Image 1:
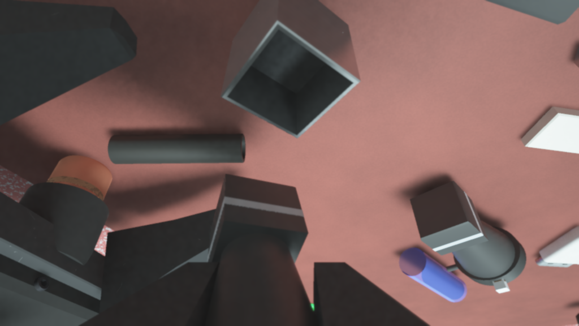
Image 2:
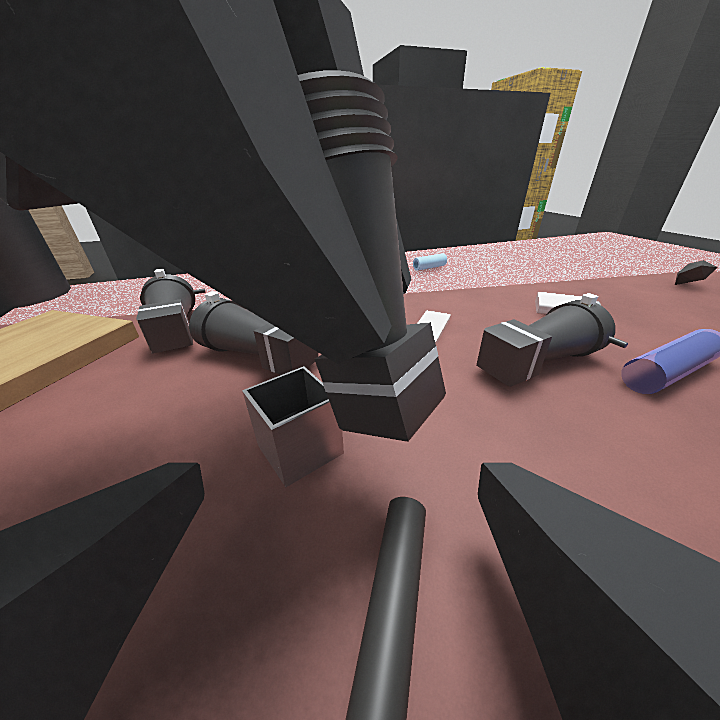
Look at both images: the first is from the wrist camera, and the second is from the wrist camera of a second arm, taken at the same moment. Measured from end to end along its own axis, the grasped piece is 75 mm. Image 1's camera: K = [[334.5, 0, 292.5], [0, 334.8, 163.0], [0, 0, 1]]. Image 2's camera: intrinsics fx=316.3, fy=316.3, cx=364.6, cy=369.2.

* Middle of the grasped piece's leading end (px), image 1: (252, 206)
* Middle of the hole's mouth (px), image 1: (289, 89)
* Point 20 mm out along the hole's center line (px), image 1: (288, 144)
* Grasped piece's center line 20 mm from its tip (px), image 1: (255, 249)
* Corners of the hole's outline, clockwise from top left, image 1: (278, 29), (353, 82), (296, 135), (226, 96)
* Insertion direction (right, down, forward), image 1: [0.00, -0.76, 0.65]
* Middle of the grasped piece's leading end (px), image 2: (393, 414)
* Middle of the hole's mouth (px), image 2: (289, 393)
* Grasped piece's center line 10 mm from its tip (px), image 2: (385, 383)
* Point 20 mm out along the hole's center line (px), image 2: (281, 346)
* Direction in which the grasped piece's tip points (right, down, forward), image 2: [0.27, 0.90, 0.33]
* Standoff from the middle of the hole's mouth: 9.7 mm
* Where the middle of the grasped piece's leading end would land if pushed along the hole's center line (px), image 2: (392, 437)
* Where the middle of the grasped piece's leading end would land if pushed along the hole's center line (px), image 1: (254, 184)
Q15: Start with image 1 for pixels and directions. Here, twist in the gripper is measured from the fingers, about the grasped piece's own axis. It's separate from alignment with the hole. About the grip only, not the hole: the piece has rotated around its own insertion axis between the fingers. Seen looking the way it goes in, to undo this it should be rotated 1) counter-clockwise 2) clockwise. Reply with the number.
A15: 1
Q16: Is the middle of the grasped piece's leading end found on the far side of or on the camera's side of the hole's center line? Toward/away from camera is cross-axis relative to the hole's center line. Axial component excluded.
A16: Far side
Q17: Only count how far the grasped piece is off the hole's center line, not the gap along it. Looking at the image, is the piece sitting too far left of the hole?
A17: Yes
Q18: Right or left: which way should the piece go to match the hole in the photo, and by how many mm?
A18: Right, 8.8 mm
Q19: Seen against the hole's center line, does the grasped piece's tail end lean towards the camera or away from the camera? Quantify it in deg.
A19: 19° towards
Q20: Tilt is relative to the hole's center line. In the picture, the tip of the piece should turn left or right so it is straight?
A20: right
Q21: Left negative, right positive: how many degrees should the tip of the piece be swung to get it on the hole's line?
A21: 7°
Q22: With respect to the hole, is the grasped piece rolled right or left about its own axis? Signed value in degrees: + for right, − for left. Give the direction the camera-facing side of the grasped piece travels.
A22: -17
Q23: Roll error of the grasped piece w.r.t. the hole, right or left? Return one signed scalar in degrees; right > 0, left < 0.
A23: -17
